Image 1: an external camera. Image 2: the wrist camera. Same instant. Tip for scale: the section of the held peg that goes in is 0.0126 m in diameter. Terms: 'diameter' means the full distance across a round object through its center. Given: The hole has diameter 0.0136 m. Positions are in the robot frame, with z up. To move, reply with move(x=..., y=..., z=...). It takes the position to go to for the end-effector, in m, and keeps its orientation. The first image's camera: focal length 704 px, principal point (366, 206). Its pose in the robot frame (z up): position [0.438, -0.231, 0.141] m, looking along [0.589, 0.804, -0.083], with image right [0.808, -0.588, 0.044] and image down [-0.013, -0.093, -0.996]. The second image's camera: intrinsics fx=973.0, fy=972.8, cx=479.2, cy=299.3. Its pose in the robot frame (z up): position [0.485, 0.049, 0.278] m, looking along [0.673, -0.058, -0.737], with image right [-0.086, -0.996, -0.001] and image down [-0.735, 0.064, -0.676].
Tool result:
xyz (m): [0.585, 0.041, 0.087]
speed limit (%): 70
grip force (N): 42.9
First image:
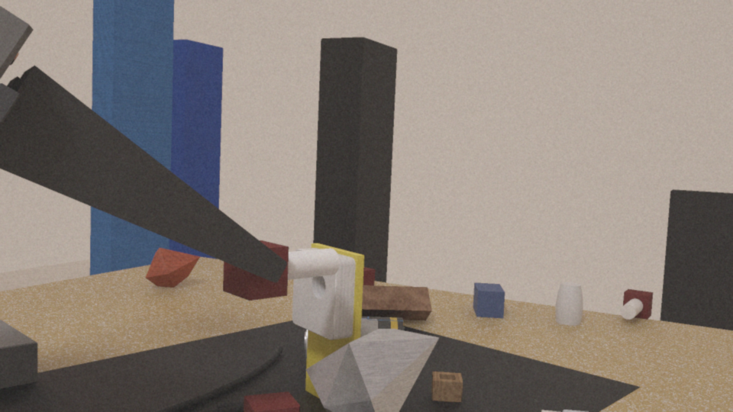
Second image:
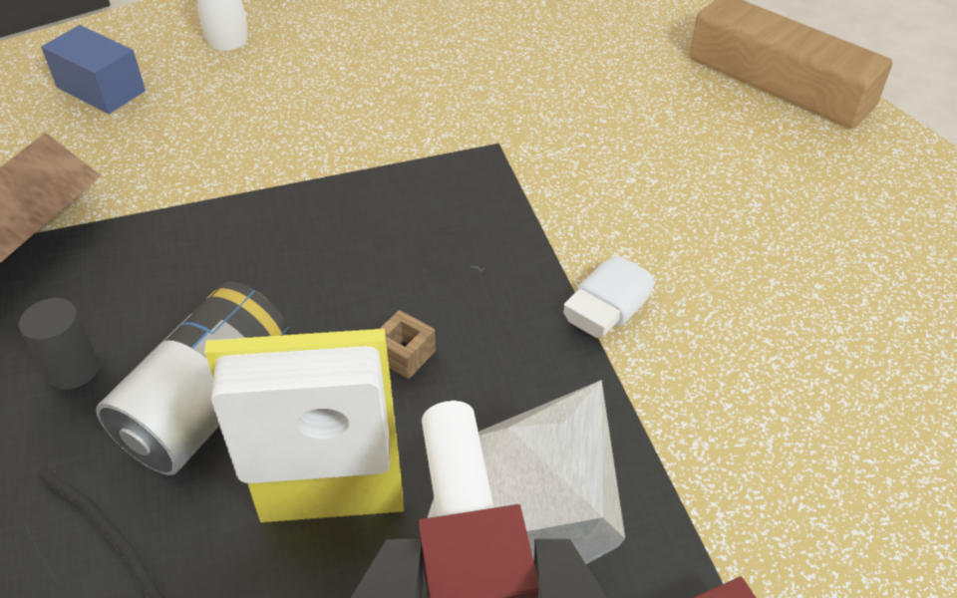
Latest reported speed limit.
70%
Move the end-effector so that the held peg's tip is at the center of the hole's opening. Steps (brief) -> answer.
Now at [0.585, 0.041, 0.087]
Move by [0.014, 0.032, -0.019]
x: 0.585 + 0.014 = 0.599
y: 0.041 + 0.032 = 0.073
z: 0.087 - 0.019 = 0.068
=> move(x=0.599, y=0.073, z=0.068)
